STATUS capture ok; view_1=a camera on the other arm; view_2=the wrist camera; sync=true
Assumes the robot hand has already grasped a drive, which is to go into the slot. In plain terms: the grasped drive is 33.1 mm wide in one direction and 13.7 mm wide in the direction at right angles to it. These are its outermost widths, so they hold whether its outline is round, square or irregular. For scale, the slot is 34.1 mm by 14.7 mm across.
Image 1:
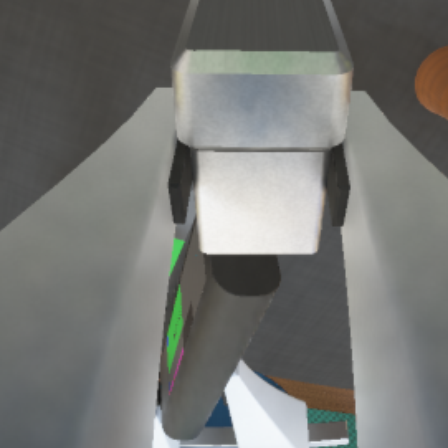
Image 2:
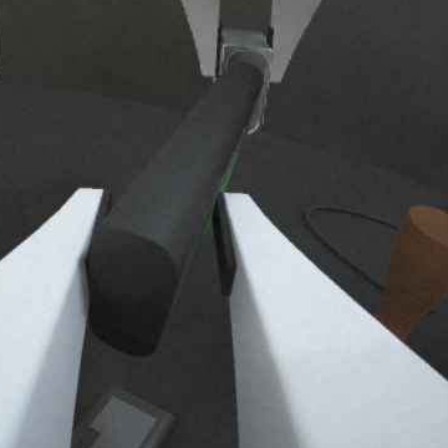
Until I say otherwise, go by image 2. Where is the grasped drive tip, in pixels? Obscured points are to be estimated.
(236, 105)
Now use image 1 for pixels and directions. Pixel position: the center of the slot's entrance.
(258, 176)
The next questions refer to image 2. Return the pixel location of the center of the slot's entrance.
(243, 93)
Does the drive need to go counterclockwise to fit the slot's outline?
Yes
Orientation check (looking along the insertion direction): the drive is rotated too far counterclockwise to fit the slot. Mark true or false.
False
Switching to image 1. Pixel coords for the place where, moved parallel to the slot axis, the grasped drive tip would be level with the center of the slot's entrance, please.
(238, 175)
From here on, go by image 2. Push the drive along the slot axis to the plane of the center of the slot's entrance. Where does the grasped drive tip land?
(234, 93)
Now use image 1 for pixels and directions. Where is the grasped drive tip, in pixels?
(239, 228)
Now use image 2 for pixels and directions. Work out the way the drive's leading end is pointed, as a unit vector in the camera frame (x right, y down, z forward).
[0.35, -0.59, 0.72]
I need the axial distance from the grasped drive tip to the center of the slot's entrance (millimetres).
14.2
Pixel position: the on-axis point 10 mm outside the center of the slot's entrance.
(245, 102)
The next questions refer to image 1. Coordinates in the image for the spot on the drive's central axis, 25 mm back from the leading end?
(216, 294)
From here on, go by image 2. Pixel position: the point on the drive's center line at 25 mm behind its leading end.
(221, 132)
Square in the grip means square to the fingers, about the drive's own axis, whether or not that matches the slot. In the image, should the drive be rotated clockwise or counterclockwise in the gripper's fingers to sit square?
counterclockwise
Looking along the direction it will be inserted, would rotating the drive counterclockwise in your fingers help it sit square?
Yes
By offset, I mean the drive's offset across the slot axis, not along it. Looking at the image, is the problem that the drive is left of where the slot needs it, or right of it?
It's left of it.
